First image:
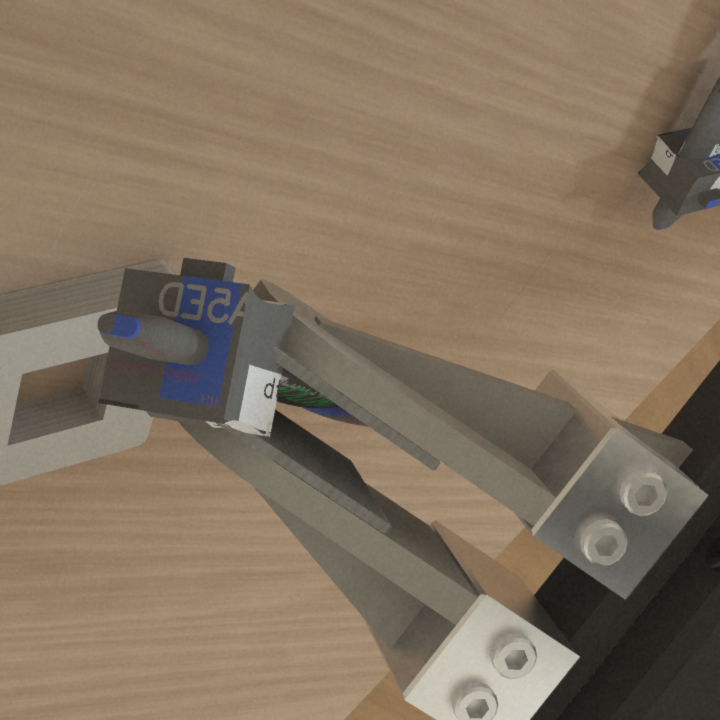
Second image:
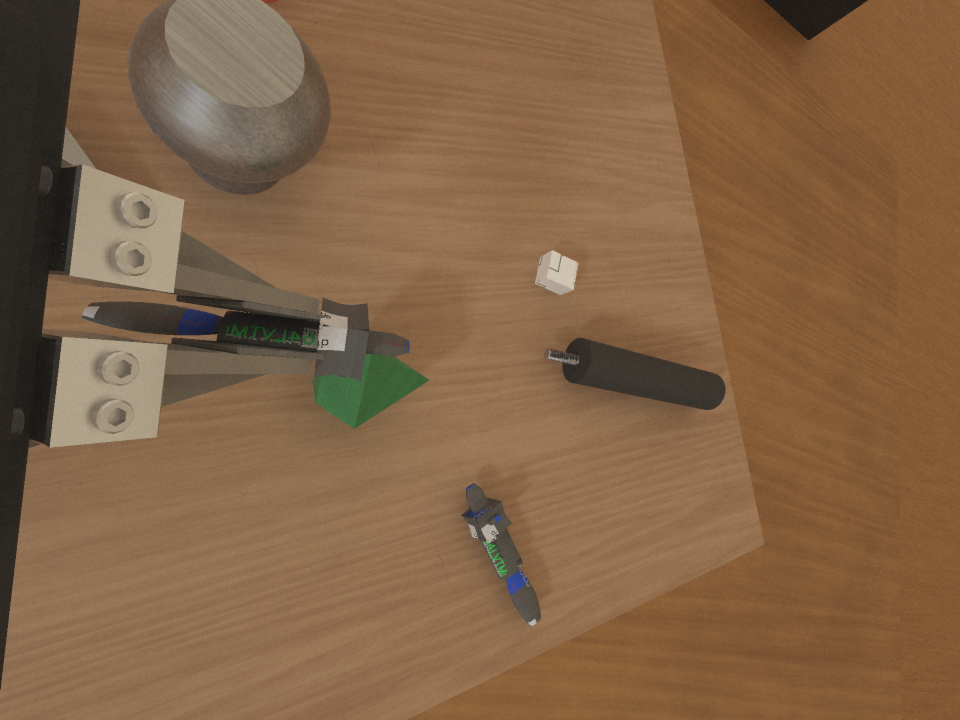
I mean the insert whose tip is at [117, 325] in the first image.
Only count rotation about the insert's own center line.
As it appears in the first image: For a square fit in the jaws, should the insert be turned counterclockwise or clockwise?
Clockwise

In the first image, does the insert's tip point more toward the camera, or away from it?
Toward
